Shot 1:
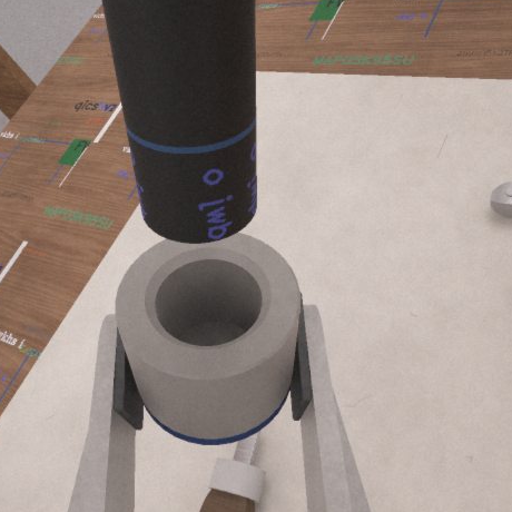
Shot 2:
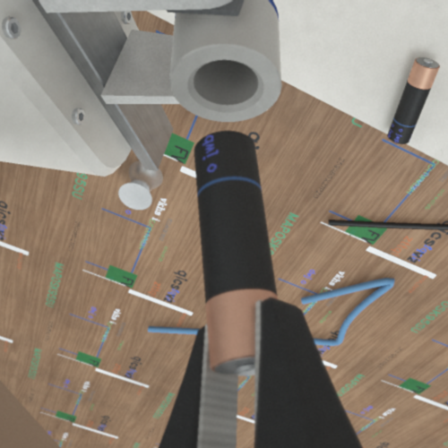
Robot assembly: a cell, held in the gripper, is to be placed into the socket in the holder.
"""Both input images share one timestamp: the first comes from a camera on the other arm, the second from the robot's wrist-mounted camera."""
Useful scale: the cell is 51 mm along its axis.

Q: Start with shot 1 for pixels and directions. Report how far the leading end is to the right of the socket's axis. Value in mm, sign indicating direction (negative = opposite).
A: 0
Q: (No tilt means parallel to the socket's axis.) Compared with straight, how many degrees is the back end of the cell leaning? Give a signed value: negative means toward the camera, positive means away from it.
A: +6°
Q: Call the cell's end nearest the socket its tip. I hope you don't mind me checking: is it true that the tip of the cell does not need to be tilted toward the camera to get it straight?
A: Yes
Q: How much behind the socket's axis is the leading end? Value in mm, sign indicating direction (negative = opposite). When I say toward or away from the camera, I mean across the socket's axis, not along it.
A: 0
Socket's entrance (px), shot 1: [208, 294]
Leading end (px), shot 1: [200, 207]
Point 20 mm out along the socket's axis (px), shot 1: [198, 197]
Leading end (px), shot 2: [224, 148]
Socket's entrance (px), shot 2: [225, 87]
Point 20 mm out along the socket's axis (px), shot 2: [224, 155]
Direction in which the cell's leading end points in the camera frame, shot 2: [-0.12, -0.88, 0.46]
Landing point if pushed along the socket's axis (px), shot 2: [225, 87]
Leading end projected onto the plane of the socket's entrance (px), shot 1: [208, 294]
